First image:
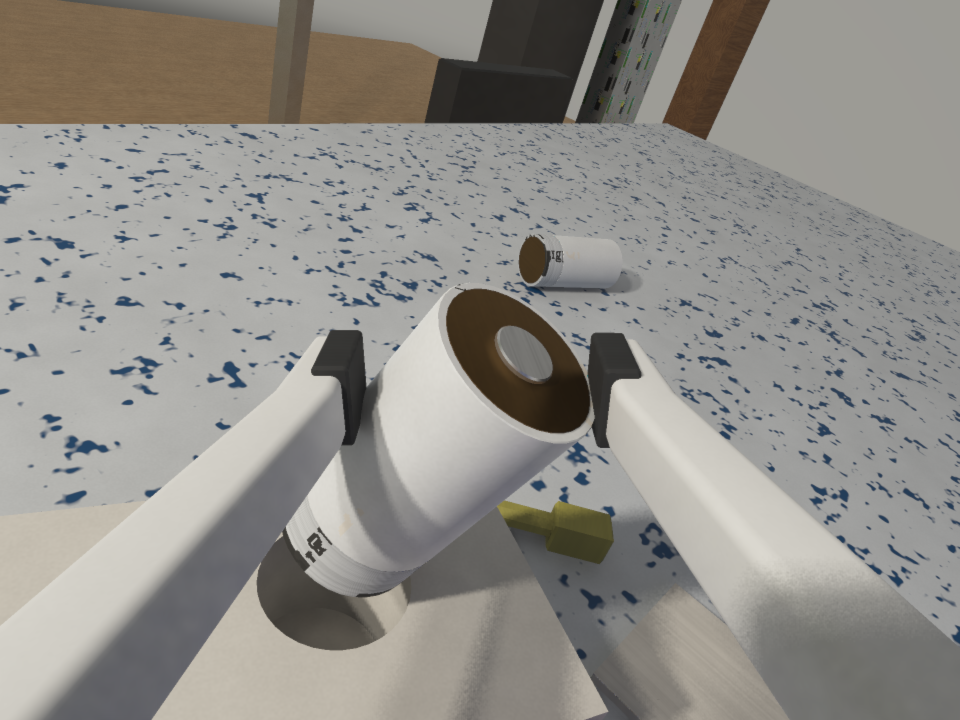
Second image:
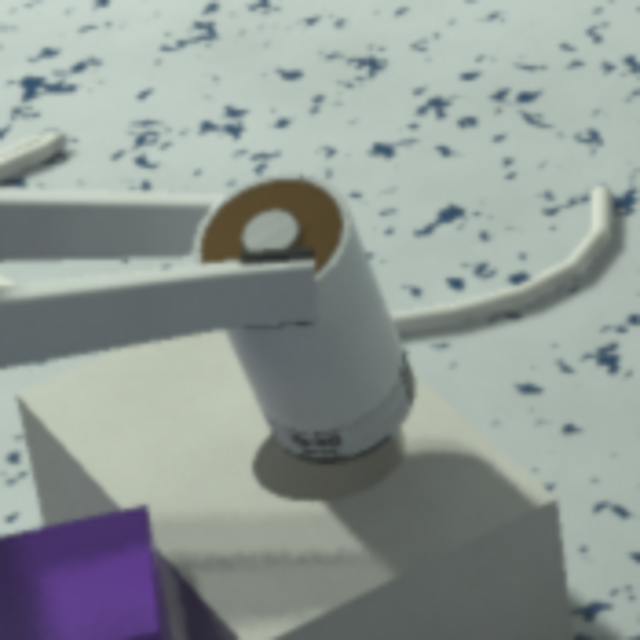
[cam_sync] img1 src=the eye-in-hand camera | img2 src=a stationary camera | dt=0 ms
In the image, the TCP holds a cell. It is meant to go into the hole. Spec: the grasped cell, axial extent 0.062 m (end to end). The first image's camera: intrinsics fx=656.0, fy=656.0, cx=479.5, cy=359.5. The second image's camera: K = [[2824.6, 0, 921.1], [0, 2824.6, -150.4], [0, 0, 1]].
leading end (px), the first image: [351, 523]
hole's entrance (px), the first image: [336, 579]
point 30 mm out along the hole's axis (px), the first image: [359, 485]
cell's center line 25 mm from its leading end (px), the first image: [410, 465]
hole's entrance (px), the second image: [329, 454]
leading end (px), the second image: [342, 400]
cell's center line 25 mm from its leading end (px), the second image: [314, 335]
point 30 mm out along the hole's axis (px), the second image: [312, 341]
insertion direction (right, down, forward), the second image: [0.04, 0.91, 0.42]
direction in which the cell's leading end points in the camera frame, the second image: [0.09, 0.69, 0.71]
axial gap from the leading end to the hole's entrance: 13.8 mm
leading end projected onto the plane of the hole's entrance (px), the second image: [349, 451]
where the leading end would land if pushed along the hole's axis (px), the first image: [342, 564]
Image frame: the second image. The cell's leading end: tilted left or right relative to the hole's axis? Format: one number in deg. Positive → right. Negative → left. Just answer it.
9
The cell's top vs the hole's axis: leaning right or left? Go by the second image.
left
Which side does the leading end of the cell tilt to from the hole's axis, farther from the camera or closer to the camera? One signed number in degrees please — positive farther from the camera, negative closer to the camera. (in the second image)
20
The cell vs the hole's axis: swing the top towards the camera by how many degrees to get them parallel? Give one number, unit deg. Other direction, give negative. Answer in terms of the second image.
-20
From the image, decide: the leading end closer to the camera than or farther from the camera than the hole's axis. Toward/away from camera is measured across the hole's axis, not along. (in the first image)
farther
